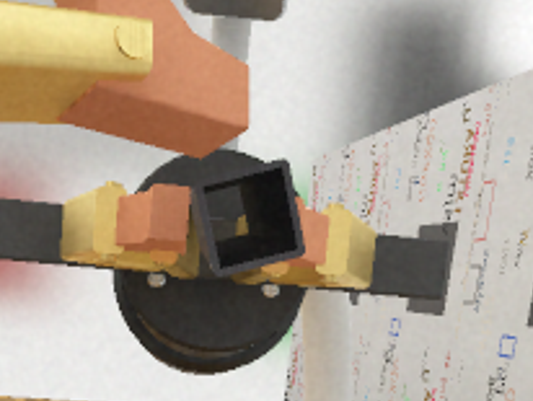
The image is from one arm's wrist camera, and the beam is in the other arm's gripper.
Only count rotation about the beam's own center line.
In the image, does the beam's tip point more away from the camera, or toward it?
toward
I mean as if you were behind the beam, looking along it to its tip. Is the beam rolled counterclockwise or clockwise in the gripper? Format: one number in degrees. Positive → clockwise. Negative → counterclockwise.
19
